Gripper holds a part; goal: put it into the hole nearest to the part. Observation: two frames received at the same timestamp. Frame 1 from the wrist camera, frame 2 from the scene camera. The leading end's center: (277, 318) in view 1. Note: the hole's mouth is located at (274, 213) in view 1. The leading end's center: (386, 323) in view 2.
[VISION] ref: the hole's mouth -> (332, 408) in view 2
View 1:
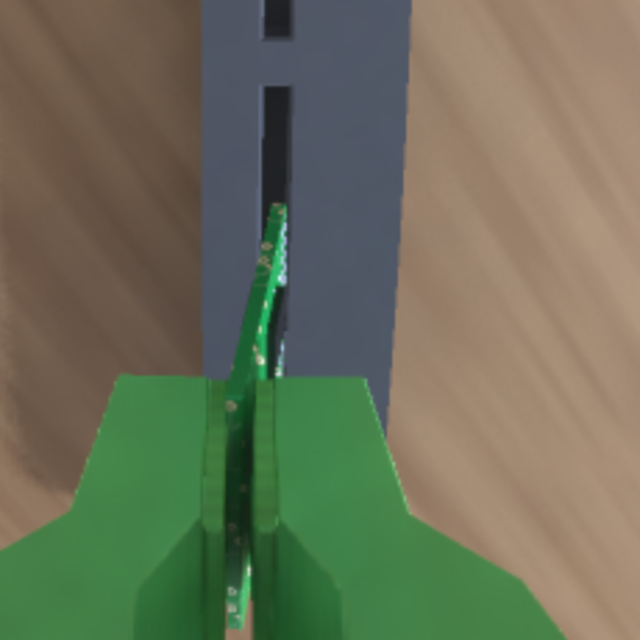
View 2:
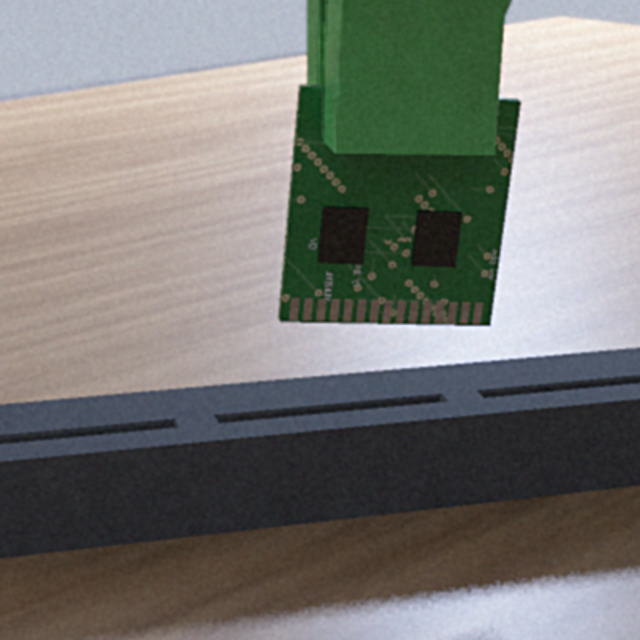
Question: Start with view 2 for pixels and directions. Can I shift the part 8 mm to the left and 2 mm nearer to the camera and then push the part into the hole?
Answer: No. Swing the part's tail end 7.5° to the left and 6.5° further from the camera, pivoting on its leading end. Then make that move, and push it straight in.
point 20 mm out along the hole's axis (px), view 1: (278, 282)
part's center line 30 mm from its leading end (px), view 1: (242, 484)
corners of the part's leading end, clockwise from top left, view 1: (272, 203), (286, 203), (281, 420), (269, 419)
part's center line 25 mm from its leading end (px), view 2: (404, 165)
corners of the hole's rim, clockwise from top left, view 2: (216, 415), (439, 394), (445, 401), (219, 422)
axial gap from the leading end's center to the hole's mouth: 13 mm
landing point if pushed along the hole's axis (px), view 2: (388, 402)
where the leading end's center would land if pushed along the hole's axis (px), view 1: (274, 273)
